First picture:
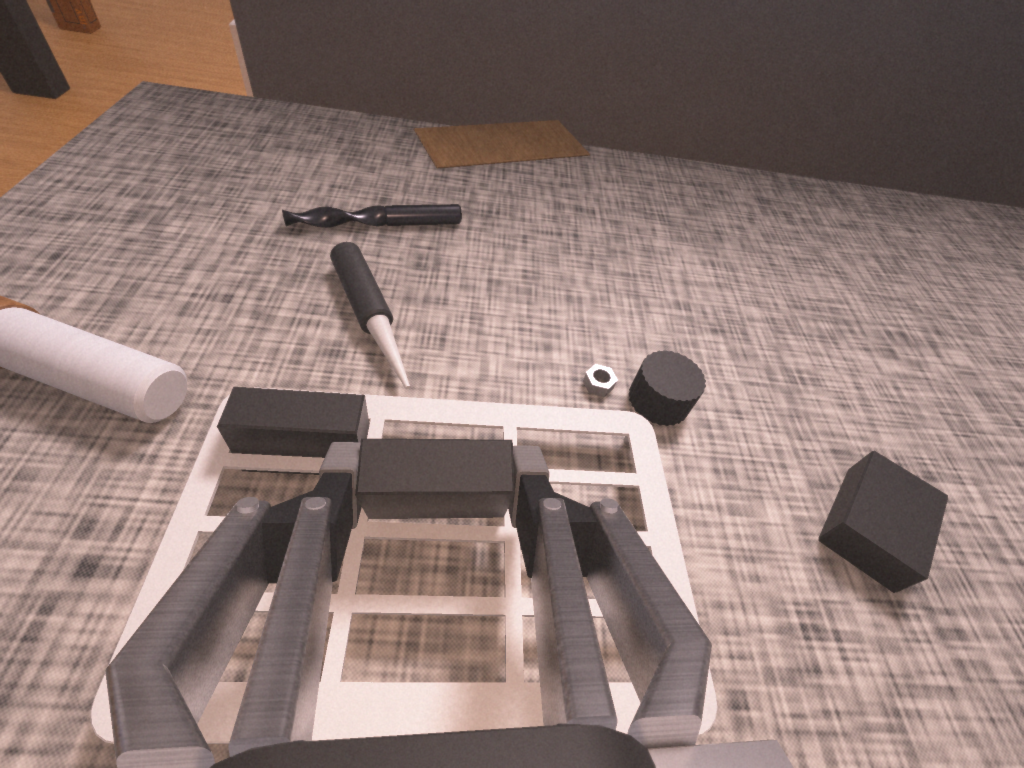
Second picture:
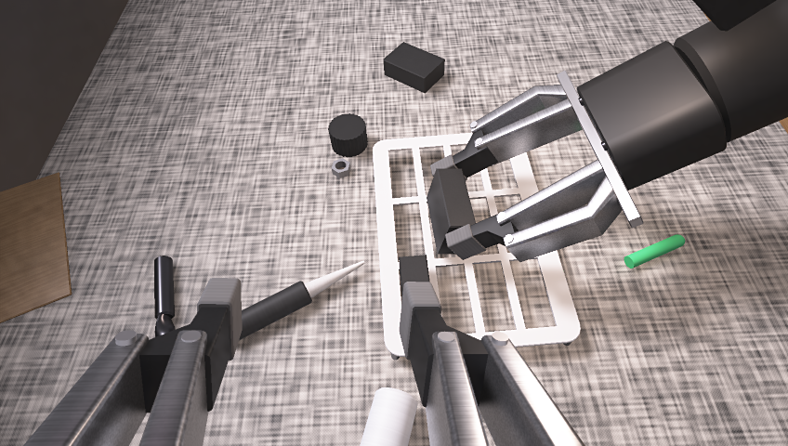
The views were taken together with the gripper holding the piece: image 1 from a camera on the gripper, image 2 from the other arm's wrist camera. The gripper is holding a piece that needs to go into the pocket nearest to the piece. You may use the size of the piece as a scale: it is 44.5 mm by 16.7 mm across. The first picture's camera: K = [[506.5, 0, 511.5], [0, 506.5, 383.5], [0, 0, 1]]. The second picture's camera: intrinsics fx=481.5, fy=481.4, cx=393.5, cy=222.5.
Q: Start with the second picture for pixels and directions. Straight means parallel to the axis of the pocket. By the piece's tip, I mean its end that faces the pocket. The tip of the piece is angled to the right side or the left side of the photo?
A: It is angled to the left side.

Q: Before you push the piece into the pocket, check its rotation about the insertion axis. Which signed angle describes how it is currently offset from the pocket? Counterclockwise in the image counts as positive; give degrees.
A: +3°

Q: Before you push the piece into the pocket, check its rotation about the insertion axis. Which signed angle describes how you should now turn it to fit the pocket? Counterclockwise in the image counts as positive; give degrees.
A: -3°

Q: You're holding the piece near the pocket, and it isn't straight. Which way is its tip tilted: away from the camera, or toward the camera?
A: toward
